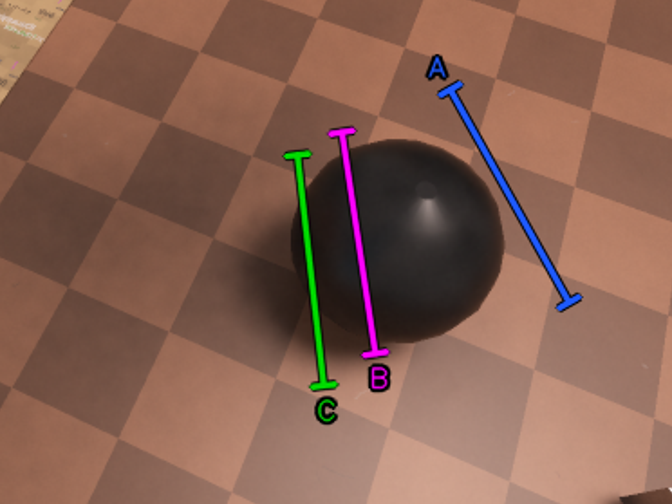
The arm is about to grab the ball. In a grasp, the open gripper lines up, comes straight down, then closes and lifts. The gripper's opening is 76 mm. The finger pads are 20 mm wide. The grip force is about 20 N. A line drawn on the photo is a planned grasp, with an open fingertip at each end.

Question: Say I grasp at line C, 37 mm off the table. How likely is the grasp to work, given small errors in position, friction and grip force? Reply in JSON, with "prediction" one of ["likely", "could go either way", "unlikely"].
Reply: {"prediction": "unlikely"}
